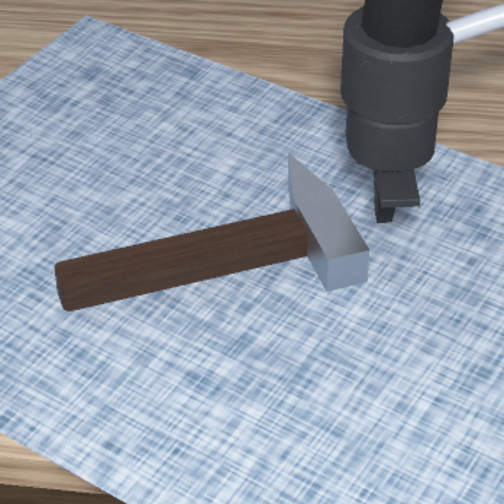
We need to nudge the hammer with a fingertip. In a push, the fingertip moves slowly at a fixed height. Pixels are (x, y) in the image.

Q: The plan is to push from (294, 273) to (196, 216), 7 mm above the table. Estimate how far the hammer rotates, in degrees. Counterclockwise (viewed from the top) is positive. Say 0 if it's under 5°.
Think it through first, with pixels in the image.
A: In the image, it goes mostly left.
The center of mass is at (310, 230). Projected to the push's height, it's at (309, 238).
The push's line passes below the center of mass.
Pushing left, below the center of mass, turns it clockwise.
Answer: -42
